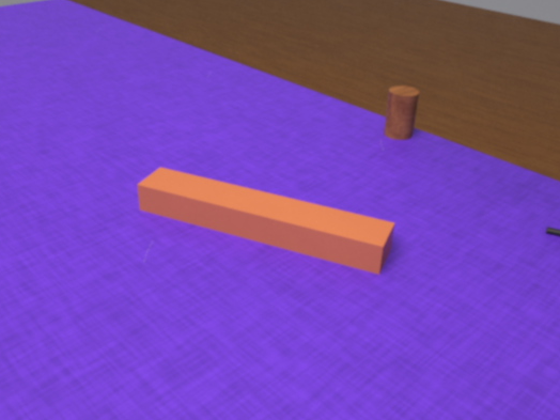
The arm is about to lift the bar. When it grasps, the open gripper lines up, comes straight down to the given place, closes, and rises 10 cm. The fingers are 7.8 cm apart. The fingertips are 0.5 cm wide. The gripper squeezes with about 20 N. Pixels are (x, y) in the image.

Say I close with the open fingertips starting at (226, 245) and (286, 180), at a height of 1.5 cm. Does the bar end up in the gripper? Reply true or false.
true
